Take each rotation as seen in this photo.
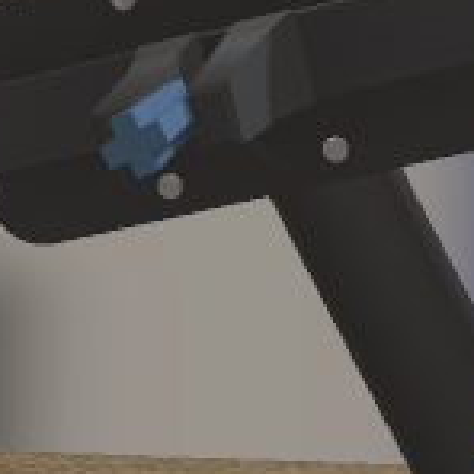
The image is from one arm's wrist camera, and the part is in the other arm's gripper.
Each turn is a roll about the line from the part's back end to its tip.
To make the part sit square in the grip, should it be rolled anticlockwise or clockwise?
clockwise
